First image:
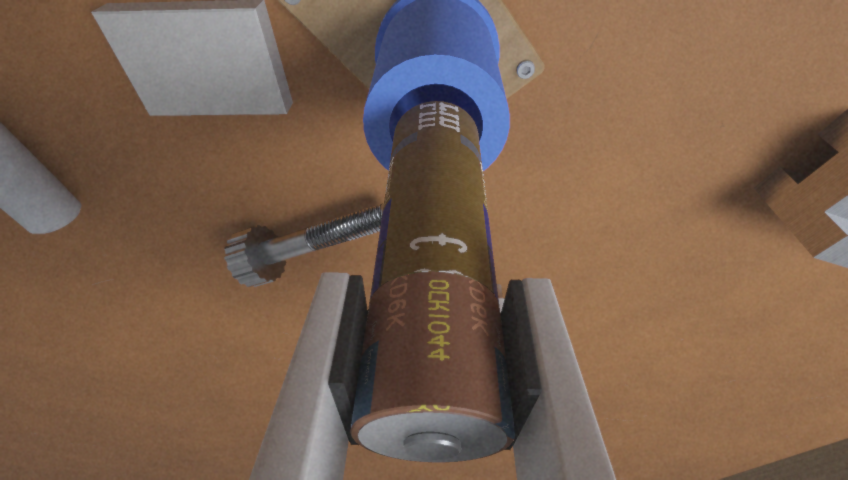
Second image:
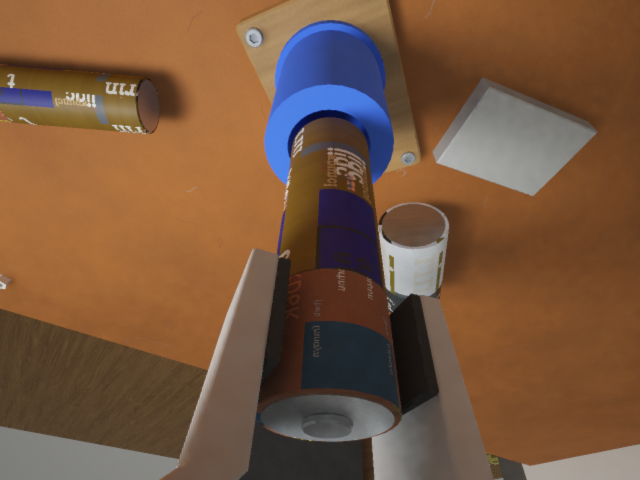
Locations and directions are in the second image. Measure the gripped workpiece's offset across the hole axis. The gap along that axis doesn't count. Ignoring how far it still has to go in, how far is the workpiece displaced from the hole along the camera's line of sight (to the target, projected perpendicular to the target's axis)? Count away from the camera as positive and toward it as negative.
-1.0 mm
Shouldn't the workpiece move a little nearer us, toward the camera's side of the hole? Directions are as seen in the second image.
No
